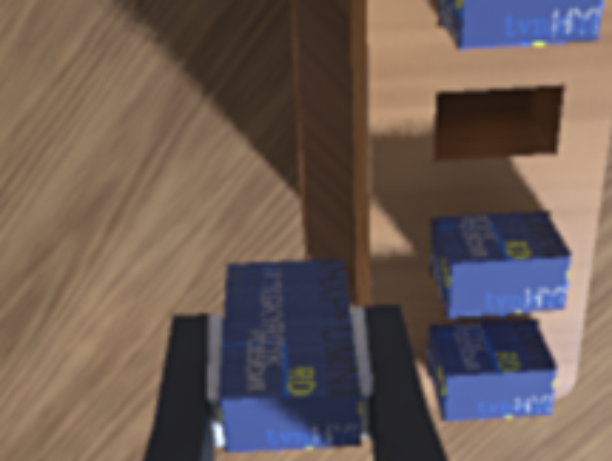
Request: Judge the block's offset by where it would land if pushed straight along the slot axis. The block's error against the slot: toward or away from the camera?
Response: Away
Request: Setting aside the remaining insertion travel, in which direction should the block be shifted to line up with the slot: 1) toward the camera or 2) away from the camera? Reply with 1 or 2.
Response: 1
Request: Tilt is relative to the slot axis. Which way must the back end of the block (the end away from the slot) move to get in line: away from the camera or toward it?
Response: Toward it
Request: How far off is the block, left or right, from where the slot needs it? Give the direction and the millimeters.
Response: 40 mm left
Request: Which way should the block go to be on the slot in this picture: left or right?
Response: right
